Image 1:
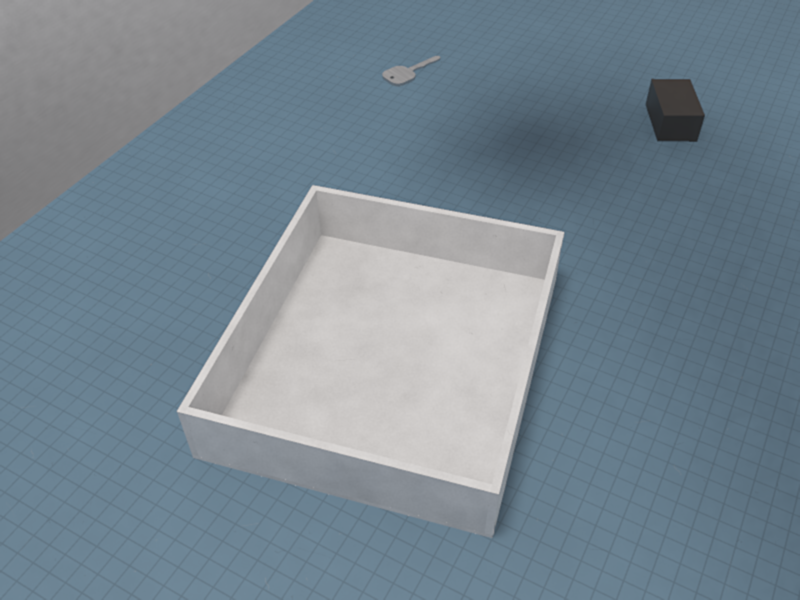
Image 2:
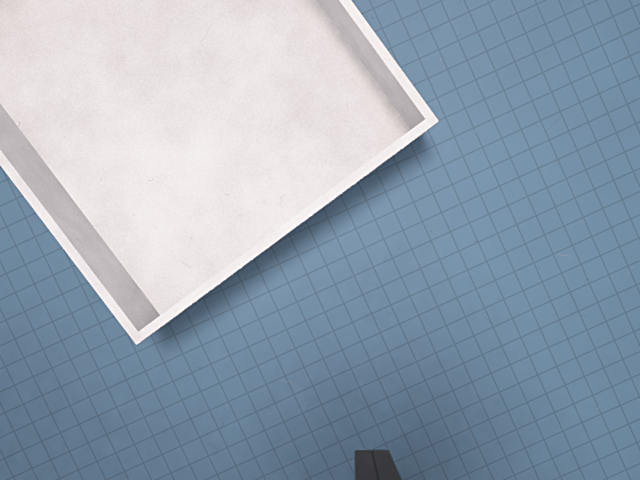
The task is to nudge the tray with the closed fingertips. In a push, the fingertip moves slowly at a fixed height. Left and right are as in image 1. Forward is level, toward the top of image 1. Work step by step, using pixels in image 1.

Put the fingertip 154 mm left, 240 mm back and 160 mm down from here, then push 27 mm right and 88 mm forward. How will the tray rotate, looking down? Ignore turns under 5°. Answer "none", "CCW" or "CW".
Center of mass: (390, 347)
Path: (165, 515) to (244, 372)
Looking along the push, its line passes 72 mm left of the center of mass.
Pushing on the left turns it clockwise.
Answer: CW
